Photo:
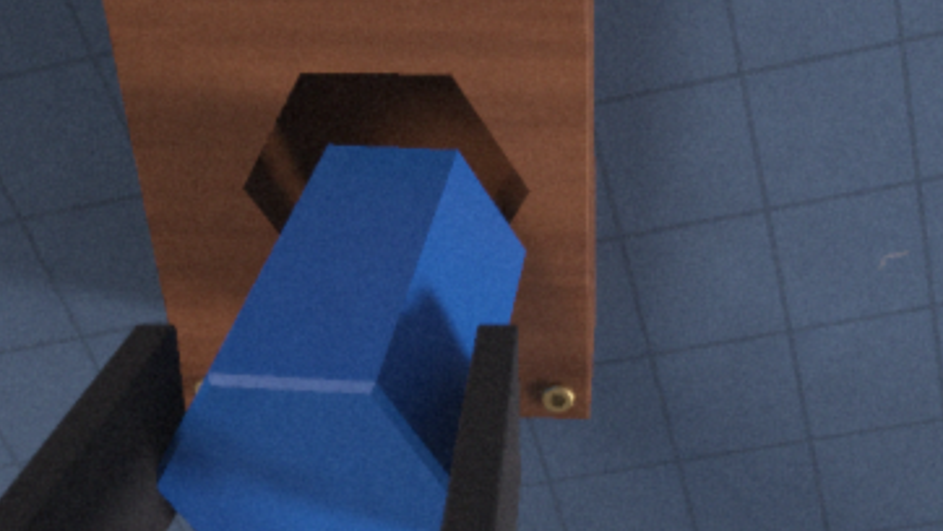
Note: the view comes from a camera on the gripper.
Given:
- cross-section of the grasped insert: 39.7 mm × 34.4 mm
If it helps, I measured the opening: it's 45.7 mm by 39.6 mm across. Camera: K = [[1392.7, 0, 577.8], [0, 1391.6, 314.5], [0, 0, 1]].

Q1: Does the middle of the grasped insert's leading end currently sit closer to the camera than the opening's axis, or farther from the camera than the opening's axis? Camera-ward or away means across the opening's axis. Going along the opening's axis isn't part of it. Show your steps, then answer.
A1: Tip at [402, 242], opening at [385, 189]
Gap along the axis ≈ 3.9 mm
Pushed straight in, it lands at [405, 230]
Its miss has a component of 32.6 px farther from the camera
Scale that way ≈ 5.41 px/mm
Offset = 32.6 / 5.41 = 6.0 mm
So: Farther
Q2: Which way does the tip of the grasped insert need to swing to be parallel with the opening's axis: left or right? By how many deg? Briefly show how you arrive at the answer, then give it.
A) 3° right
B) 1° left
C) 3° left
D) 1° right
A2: Tip at [402, 242]
50 mm back along its center line: [326, 439]
If it were straight, that would be at [345, 439]
The difference has a component of 18.1 px left
At about 7.86 px/mm, that's 18.1 / 7.86 = 2.3 mm
Its tail end leans asin(2.3 / 50) = 3° that way, so its tip points right
So: C
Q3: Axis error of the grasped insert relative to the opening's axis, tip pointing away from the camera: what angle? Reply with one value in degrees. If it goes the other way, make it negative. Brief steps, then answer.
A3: If it were straight, the grasped insert would be seen about 32° from end-on
It's seen about 33° from end-on
Its tail end leans 33 - 32 = 1° farther from the camera, so its tip points closer to the camera
So: -1
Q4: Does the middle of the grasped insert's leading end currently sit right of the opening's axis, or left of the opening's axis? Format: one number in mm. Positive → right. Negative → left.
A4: 4.8
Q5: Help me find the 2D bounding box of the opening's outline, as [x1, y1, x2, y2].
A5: [249, 72, 521, 296]
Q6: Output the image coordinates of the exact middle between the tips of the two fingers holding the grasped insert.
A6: [333, 402]
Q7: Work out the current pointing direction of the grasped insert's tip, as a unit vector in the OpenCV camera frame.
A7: [0.09, -0.55, 0.83]
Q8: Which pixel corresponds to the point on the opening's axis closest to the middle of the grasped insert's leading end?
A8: [382, 201]
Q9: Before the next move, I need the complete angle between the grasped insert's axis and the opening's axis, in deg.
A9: 3°
